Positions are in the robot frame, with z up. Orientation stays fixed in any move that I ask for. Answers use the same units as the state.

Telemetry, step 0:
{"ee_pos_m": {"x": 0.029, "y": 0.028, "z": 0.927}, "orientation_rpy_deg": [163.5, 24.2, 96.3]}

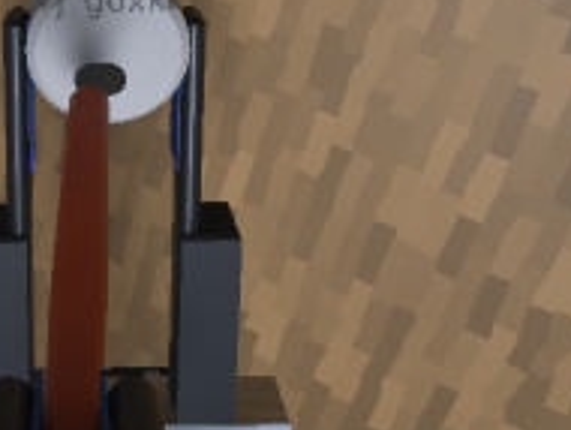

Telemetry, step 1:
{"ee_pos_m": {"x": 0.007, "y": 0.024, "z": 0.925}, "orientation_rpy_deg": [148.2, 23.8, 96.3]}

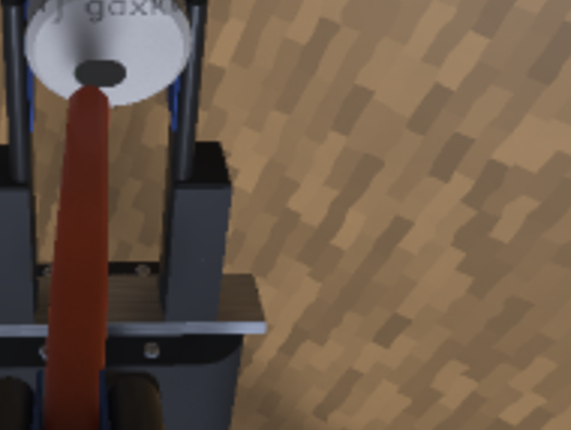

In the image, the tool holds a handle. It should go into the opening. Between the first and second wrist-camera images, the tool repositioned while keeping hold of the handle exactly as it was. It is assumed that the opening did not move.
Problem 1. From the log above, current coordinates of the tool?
{"x": 0.007, "y": 0.024, "z": 0.925}
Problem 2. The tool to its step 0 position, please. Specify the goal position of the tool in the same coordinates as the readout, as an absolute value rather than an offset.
{"x": 0.029, "y": 0.028, "z": 0.927}
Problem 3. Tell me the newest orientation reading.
[148.2, 23.8, 96.3]
